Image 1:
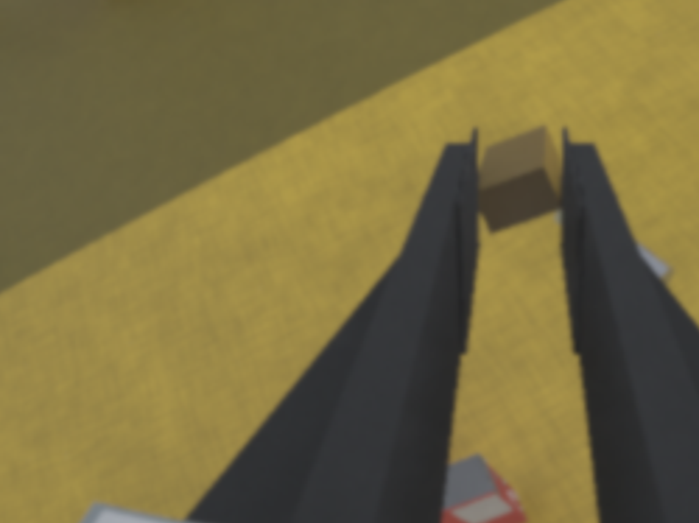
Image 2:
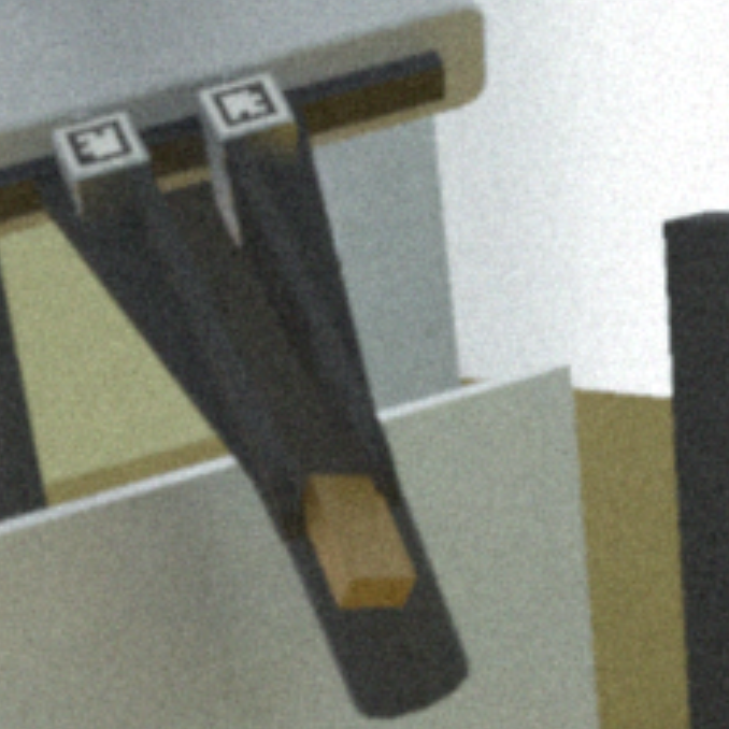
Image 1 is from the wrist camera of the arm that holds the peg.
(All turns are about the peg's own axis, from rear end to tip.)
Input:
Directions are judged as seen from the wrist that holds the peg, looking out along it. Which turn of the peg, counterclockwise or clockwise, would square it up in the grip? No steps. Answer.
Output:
Clockwise
